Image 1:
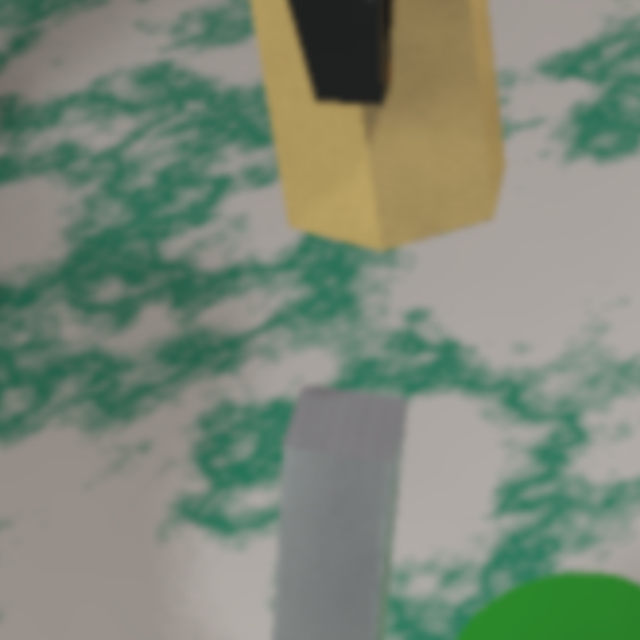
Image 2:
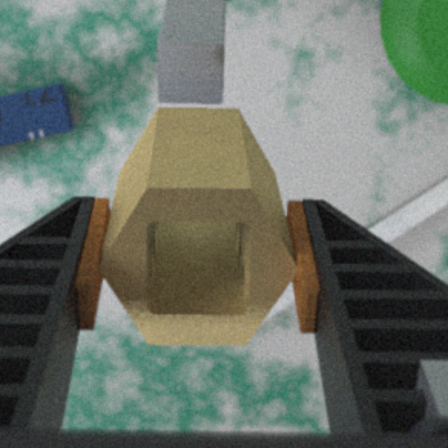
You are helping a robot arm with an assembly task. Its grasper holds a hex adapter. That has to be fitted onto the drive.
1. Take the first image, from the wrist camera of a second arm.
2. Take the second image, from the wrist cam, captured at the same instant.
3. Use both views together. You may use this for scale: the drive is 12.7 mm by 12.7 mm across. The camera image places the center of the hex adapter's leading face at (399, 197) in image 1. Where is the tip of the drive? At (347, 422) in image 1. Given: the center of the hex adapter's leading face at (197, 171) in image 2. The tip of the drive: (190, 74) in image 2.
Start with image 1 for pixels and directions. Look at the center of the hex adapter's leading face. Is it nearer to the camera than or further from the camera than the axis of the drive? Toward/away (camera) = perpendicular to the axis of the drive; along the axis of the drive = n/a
Further

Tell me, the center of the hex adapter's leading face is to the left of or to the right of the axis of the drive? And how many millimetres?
4 mm right

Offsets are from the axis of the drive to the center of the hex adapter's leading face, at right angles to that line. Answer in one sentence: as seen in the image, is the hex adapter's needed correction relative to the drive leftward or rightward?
Its needed correction is leftward.

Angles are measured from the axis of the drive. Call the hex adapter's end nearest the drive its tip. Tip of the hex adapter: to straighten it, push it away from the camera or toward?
Away

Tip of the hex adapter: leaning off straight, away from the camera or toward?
Toward

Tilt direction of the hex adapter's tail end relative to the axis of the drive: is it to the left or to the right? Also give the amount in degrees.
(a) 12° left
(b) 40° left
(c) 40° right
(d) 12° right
a
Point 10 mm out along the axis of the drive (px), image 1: (352, 351)
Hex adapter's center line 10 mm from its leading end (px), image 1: (388, 114)
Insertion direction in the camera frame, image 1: [-0.13, 0.84, 0.52]
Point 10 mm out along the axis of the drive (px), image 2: (188, 98)
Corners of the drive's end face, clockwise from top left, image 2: (156, 42), (224, 44), (223, 104), (158, 102)
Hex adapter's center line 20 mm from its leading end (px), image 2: (197, 220)
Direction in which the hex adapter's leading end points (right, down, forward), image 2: [0.00, -0.35, 0.94]
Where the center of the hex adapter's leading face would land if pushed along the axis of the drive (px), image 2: (203, 90)
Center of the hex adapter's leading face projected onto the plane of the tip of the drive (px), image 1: (380, 414)
